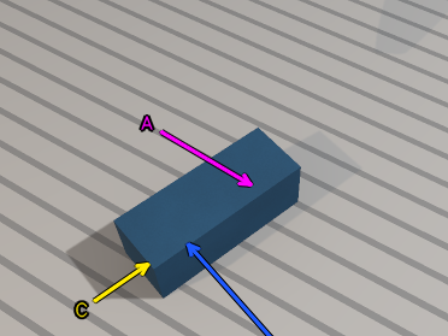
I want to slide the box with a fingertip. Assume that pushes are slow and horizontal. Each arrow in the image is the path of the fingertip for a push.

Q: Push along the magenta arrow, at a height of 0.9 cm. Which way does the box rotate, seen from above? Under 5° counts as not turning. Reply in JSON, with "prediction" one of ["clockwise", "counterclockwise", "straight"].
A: {"prediction": "clockwise"}
